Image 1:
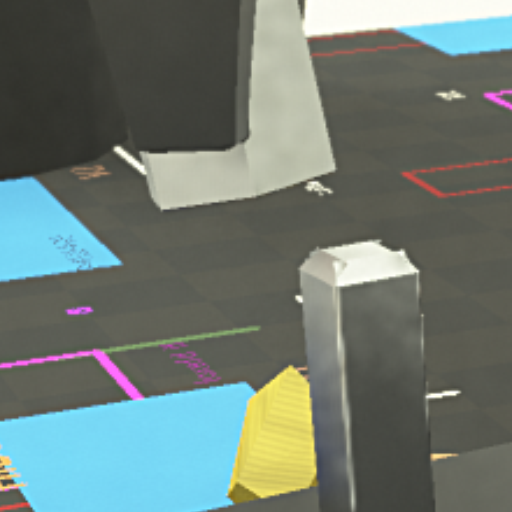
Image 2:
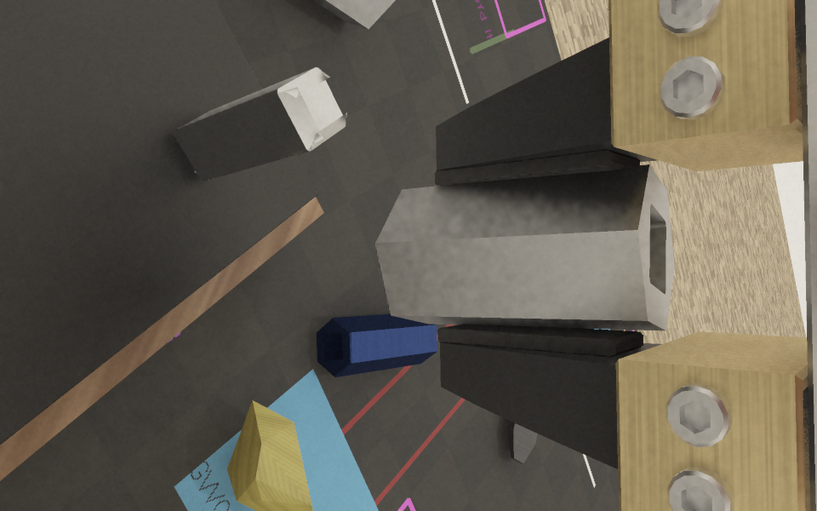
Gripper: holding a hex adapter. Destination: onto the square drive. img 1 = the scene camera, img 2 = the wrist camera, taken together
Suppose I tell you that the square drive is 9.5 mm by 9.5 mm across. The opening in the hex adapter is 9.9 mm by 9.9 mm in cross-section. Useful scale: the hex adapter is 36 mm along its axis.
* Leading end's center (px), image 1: (243, 186)
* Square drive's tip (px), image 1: (357, 250)
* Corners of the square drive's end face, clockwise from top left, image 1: (306, 249), (375, 237), (408, 252), (338, 264)
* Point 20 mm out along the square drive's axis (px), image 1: (342, 56)
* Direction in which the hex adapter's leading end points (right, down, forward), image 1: [0.18, 0.95, 0.27]
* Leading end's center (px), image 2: (414, 258)
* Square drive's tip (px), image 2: (322, 105)
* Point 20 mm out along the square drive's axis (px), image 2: (432, 67)
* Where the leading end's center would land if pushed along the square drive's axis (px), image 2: (405, 259)
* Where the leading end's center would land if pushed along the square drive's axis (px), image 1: (244, 202)

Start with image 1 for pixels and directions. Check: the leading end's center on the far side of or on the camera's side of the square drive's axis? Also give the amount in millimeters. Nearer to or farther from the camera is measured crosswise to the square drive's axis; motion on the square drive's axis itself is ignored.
Far side, 24.5 mm

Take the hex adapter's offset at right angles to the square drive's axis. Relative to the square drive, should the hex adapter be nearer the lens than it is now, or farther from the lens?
Nearer

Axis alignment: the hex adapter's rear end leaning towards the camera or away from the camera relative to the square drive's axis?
Away

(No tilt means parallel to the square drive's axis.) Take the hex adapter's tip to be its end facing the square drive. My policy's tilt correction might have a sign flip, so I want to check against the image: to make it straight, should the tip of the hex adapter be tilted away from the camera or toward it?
The tip should be tilted away from the camera.

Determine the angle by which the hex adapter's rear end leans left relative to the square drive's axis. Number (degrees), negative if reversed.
8

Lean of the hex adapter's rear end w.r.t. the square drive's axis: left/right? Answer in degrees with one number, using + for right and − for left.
-8

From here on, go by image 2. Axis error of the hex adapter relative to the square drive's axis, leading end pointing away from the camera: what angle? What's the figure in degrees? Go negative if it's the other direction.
-8

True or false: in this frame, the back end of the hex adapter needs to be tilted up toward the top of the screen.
True

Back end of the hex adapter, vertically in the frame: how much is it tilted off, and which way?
5°, down
